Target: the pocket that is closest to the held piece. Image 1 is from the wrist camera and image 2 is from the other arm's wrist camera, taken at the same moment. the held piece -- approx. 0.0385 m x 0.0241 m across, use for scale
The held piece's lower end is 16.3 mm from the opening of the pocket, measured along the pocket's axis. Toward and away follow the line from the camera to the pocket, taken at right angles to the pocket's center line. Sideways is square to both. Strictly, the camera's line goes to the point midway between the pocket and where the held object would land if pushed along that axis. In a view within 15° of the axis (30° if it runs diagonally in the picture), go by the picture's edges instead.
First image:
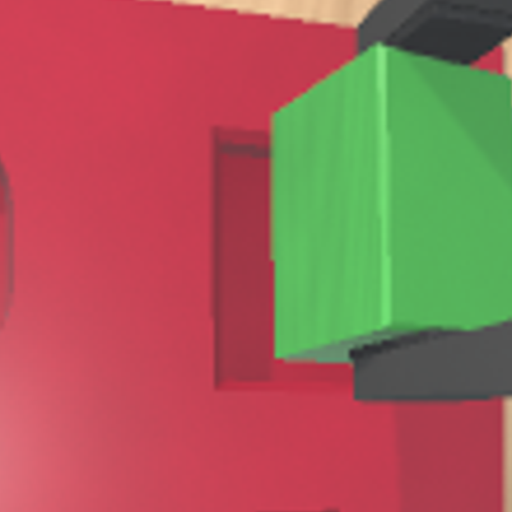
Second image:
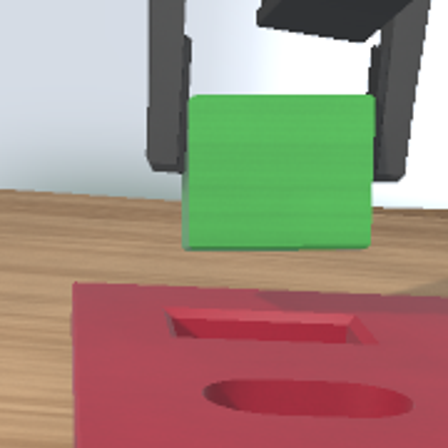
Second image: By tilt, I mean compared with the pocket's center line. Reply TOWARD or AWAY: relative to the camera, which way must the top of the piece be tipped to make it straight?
TOWARD
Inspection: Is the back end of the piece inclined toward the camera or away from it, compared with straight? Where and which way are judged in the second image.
The back end is inclined 10° away from the camera.
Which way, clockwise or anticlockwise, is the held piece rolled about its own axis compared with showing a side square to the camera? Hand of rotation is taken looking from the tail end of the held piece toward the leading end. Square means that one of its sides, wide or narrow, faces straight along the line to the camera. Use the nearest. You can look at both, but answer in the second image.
anticlockwise
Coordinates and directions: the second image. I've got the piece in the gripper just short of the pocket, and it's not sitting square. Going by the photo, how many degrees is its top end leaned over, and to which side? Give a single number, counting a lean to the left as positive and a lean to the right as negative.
4°
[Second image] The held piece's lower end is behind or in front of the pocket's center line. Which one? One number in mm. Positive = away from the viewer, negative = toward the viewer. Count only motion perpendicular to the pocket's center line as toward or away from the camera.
1
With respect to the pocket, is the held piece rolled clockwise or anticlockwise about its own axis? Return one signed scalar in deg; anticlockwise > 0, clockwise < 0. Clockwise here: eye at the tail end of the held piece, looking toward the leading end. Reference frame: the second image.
-1
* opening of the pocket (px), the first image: (297, 263)
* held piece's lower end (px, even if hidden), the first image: (335, 246)
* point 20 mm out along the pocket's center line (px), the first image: (340, 241)
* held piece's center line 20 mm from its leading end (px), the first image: (408, 215)
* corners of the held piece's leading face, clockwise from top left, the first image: (273, 123), (390, 145), (394, 363), (276, 354)
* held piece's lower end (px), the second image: (273, 250)
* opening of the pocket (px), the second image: (267, 325)
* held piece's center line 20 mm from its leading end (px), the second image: (274, 154)
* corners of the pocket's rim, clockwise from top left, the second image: (171, 309), (348, 316), (369, 342), (179, 335)
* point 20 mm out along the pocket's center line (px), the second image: (275, 233)
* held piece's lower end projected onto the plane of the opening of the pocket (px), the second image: (267, 324)
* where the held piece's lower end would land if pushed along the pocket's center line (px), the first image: (300, 263)
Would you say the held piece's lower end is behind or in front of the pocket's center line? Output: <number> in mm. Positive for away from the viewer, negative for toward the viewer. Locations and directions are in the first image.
1
